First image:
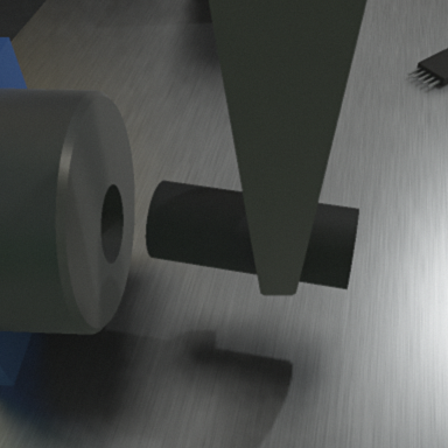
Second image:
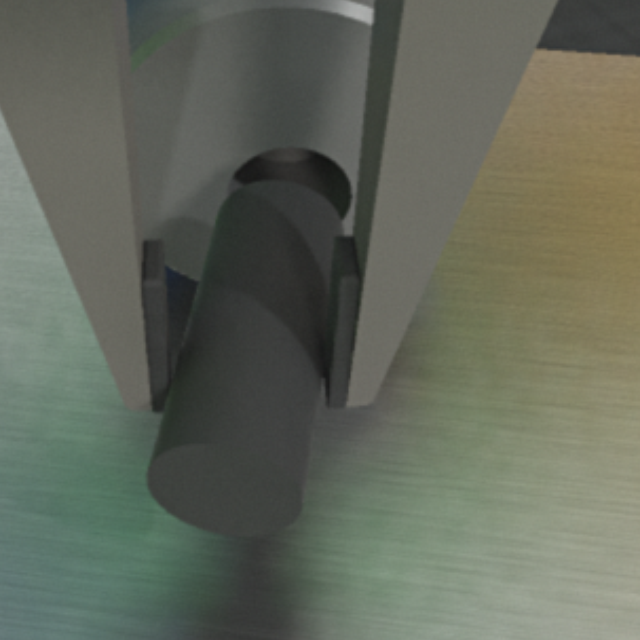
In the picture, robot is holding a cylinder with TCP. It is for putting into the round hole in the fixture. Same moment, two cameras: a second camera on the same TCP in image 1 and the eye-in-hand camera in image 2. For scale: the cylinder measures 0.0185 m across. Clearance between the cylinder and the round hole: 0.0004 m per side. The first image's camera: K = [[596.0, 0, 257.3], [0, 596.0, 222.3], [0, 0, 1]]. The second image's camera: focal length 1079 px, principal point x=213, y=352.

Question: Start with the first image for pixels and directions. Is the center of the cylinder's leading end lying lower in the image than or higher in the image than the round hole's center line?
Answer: higher
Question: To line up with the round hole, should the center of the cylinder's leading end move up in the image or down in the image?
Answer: down
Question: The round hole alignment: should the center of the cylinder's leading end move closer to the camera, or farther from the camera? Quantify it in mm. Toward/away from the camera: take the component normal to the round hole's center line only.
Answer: farther, 4 mm
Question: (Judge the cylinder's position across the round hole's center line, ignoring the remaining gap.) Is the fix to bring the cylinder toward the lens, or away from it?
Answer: Away from the lens, 4 mm.
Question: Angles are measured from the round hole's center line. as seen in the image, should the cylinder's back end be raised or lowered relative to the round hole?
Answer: it should be raised.
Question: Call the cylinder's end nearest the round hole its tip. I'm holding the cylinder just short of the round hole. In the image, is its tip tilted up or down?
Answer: Up
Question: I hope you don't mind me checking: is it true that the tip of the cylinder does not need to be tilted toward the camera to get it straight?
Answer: No
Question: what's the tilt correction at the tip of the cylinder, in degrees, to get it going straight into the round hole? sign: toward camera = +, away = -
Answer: +5.4°
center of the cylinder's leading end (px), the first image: x=159, y=219
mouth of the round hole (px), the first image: x=112, y=223
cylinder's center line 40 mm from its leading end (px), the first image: x=328, y=245
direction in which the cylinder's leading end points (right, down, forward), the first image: [-0.98, -0.15, 0.13]
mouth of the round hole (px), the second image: x=289, y=198
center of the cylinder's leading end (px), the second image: x=279, y=230
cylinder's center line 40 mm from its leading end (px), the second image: x=232, y=454
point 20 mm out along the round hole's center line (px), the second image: x=291, y=289
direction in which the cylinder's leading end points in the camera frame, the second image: [0.18, -0.74, 0.65]
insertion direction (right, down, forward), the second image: [0.03, -0.74, 0.67]
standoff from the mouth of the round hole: 12 mm
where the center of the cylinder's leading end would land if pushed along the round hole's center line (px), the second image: x=278, y=177
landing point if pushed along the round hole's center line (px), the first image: x=108, y=217
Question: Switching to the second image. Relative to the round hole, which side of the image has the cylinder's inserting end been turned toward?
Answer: Right
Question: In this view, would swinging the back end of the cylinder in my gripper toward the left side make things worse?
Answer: Yes
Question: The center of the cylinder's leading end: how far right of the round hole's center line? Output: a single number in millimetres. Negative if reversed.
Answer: -2
